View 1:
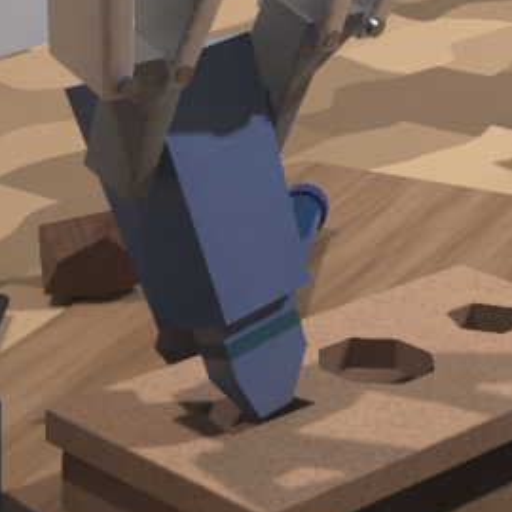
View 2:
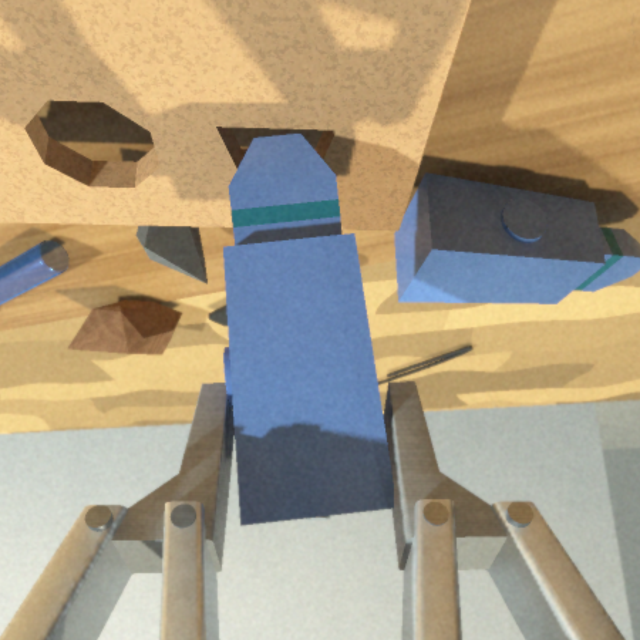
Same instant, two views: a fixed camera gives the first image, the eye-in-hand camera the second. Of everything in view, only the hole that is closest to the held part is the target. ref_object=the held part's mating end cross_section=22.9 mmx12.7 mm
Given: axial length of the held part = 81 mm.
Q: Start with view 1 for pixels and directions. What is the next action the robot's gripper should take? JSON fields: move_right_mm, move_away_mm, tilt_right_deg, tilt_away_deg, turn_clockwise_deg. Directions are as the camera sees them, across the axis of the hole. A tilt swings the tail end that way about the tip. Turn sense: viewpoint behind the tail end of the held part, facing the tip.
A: {"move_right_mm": -3.9, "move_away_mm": 4.2, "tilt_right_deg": 19, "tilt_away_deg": -10, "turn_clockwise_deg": 2}
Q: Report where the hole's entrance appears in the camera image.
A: [250, 408]
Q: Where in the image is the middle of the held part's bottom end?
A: [267, 410]
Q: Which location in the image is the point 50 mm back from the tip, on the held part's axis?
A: [200, 196]
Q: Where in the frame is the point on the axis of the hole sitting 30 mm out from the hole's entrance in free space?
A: [254, 282]
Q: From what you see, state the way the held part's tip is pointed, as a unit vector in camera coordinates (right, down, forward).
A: [0.29, 0.95, 0.14]
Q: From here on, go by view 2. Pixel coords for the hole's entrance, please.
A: [277, 153]
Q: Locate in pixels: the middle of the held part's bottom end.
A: [277, 140]
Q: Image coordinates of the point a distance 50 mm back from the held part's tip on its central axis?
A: [302, 365]
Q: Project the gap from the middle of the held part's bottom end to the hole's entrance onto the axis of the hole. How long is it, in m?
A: 0.002 m
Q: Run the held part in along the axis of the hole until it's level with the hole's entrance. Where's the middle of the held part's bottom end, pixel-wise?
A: [277, 135]
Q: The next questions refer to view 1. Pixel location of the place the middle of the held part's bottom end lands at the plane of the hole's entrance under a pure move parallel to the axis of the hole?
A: [267, 416]
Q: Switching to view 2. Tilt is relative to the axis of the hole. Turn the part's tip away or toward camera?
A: away
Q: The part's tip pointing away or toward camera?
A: toward
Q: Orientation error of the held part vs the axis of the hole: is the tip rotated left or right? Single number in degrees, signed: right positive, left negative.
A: -7
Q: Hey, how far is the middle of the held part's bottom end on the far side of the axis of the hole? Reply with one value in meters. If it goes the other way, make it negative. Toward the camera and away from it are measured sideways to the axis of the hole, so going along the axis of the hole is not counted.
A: -0.006
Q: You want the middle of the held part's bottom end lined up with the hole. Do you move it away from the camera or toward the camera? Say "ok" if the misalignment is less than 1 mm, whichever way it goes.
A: away
